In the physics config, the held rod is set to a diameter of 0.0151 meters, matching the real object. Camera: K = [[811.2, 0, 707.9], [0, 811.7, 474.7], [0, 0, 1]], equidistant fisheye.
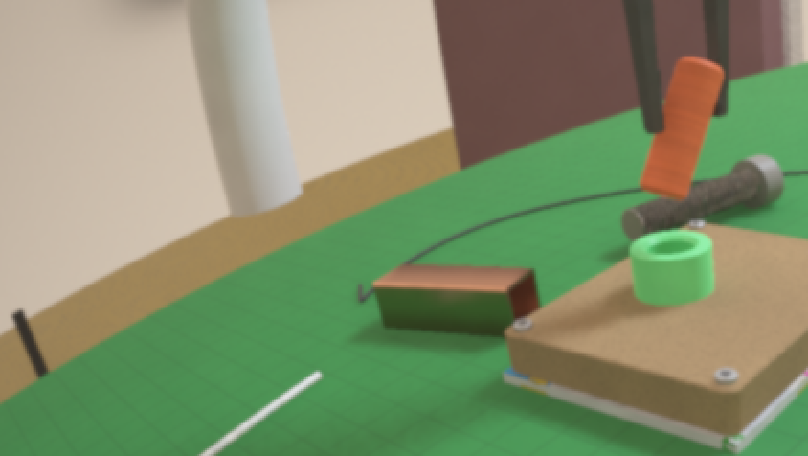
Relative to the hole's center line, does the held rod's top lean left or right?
right

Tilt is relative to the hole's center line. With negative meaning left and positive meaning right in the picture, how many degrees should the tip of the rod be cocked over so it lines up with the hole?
21°

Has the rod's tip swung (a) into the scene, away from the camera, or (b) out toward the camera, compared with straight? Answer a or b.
b

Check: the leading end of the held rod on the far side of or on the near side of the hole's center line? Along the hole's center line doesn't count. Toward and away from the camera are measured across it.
near side
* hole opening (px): x=670, y=244
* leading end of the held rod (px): x=661, y=195
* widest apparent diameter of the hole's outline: 48 px
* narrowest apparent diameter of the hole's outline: 16 px
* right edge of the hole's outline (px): x=694, y=242
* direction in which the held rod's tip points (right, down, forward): [-0.28, 0.92, 0.26]
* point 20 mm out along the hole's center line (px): x=665, y=185
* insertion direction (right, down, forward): [0.06, 0.80, 0.60]
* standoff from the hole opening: 1.79 cm
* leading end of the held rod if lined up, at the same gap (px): x=665, y=191
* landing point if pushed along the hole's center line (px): x=666, y=248
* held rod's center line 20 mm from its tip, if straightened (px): x=655, y=133
